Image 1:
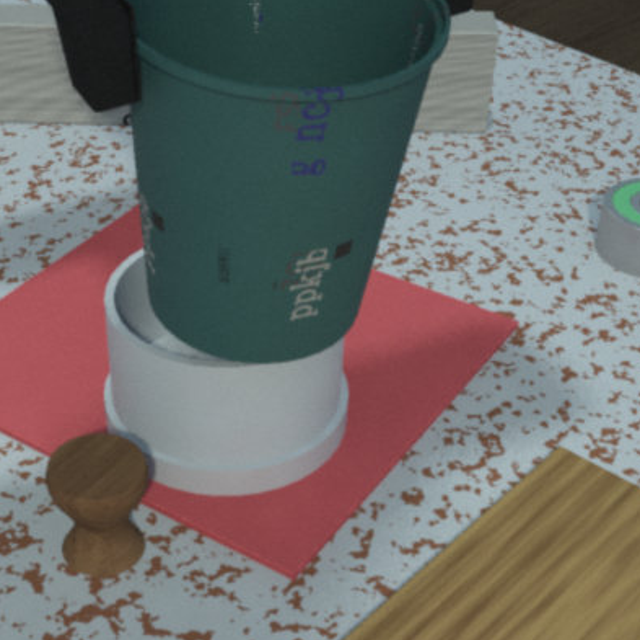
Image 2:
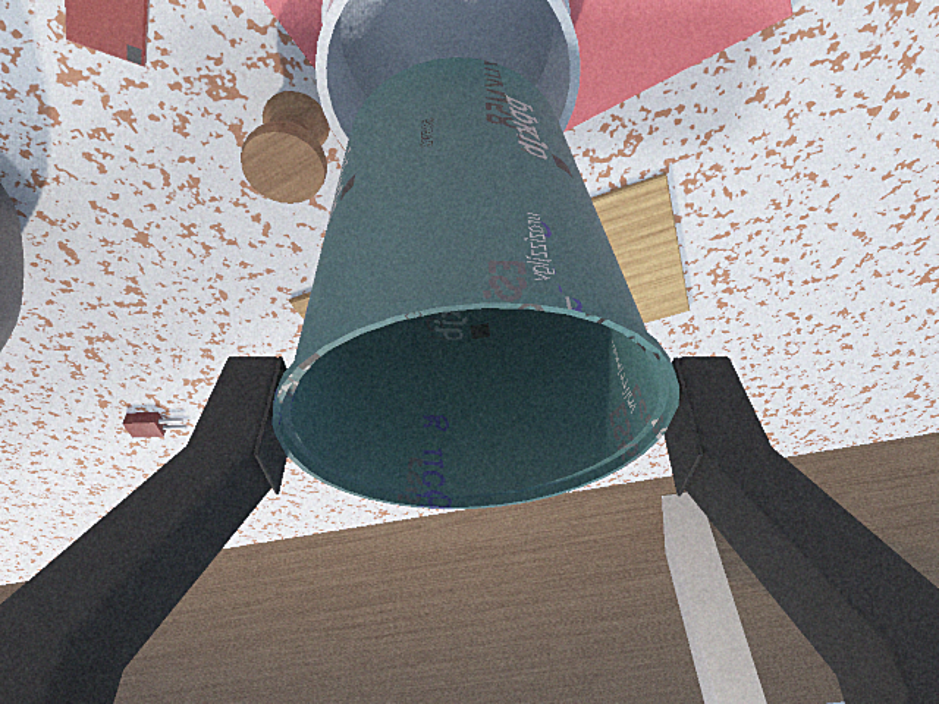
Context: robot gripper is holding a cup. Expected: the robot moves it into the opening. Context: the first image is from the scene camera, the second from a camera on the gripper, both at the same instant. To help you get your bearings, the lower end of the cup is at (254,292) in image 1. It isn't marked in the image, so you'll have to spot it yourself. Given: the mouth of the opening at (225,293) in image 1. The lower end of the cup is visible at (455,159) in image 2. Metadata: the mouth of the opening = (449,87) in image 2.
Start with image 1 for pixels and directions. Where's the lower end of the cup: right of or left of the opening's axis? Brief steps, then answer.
Leading end at (254,292), opening at (225,293)
Gap along the axis ≈ 8.0 mm
Pushed straight in, it lands at (253,320)
Its miss has a component of 28.3 px right
Scale that way ≈ 4.25 px/mm
Offset = 28.3 / 4.25 = 6.7 mm
=> right
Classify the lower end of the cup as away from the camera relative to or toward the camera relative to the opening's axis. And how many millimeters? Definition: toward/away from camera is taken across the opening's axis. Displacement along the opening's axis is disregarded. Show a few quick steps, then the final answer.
Image 1: leading end at (254,292), opening at (225,293)
Image 2: leading end at (455,159), opening at (449,87)
Let g be the gap along the axis, d the offset away from image 1's camera, and s the offset to the right in image 1
s ≈ 6.7 mm
In image 1 it looks 0.2 mm out along the axis: 0.82 g + 0.57 d - 0.01 s = 0.2
In image 2 it looks 15.2 mm out along the axis: 0.43 g - 0.81 d + 0.41 s = 15.2
Solving: g = 8.0 mm, d = -11.1 mm
=> toward, 11.1 mm
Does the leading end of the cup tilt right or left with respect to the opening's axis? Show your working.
Leading end at (254,292)
50 mm back along its center line: (272,97)
If it were straight, that would be at (256,87)
The difference has a component of 16.2 px right
At about 4.97 px/mm, that's 16.2 / 4.97 = 3.3 mm
Its rear end leans asin(3.3 / 50) = 4° that way, so its leading end points left
=> left
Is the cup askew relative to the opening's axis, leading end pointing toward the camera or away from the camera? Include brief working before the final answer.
Leading end at (254,292)
50 mm back along its center line: (272,97)
If it were straight, that would be at (256,87)
The difference has a component of 9.2 px toward the camera
At about 2.21 px/mm, that's 9.2 / 2.21 = 4.2 mm
Its rear end leans asin(4.2 / 50) = 5° that way, so its leading end points away from the camera
=> away
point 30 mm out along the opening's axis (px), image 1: (224,182)
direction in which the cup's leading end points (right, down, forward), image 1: [-0.05, 0.72, 0.69]
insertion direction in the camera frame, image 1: [0.01, 0.78, 0.63]
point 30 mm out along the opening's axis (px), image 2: (452,160)
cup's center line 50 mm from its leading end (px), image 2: (469,333)
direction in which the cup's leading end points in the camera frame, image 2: [-0.06, -0.81, 0.59]
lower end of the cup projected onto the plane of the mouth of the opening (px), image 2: (455,141)
